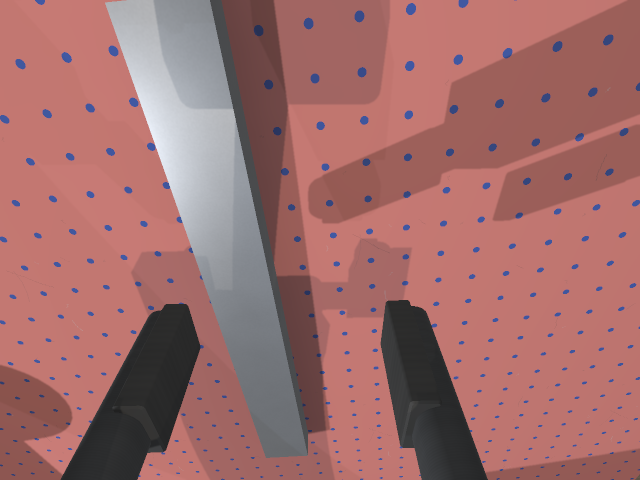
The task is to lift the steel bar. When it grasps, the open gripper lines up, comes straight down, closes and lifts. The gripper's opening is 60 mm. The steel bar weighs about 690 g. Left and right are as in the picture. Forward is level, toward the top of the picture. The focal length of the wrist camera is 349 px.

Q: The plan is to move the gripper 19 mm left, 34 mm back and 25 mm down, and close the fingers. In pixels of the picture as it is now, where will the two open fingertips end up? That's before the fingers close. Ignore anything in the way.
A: [183, 336] and [321, 334]

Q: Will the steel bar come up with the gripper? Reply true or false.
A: false
